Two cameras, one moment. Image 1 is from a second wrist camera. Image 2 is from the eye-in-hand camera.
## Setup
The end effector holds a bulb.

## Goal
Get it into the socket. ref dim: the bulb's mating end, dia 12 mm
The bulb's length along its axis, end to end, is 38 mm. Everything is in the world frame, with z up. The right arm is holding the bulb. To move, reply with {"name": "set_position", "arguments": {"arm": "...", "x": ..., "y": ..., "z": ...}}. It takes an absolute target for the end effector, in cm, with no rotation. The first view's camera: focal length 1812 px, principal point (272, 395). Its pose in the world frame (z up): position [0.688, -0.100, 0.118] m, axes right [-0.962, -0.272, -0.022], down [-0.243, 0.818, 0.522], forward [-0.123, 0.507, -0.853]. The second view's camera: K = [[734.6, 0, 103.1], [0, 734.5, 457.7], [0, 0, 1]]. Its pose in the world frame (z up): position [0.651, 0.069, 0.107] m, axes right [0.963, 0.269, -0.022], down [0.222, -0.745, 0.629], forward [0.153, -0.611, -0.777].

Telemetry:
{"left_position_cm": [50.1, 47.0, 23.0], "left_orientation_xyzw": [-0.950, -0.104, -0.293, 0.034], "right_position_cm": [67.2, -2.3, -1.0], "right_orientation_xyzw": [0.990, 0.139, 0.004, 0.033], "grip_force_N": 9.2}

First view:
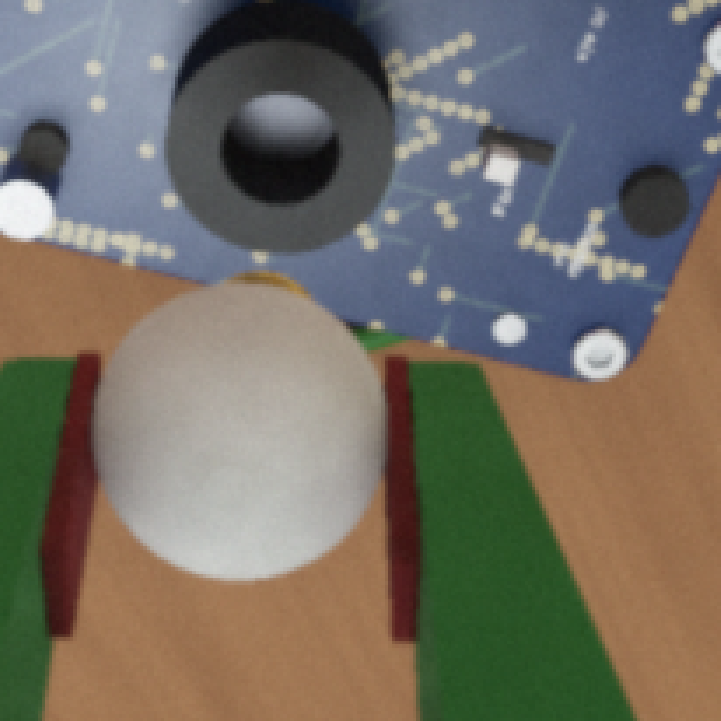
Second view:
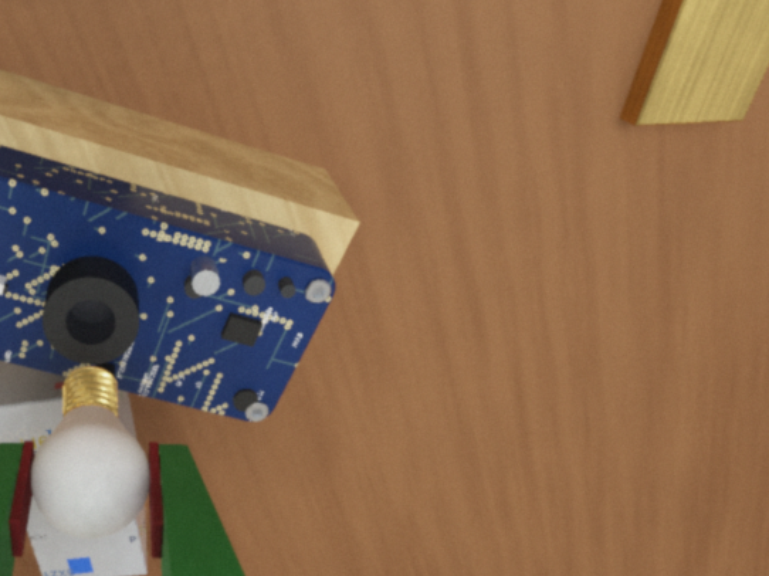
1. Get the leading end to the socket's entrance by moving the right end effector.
{"name": "set_position", "arguments": {"arm": "right", "x": 67.2, "y": -2.6, "z": -4.4}}
